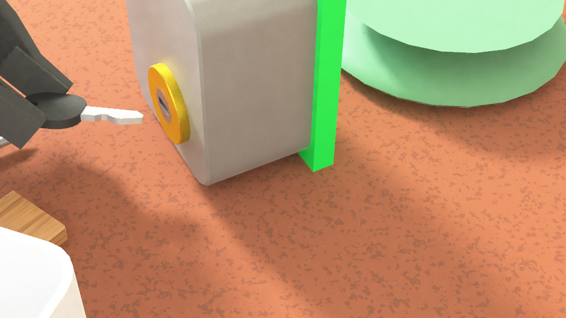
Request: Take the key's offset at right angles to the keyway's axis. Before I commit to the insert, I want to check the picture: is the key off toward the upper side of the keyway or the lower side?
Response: It's off toward the lower side in the picture.
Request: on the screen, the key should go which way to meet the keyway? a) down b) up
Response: b
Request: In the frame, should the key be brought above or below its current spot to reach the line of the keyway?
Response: Above
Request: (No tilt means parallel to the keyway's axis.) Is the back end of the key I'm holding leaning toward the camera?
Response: No.
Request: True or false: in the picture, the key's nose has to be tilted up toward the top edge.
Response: True
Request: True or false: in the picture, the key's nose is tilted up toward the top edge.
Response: False
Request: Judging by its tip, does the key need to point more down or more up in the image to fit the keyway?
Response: up
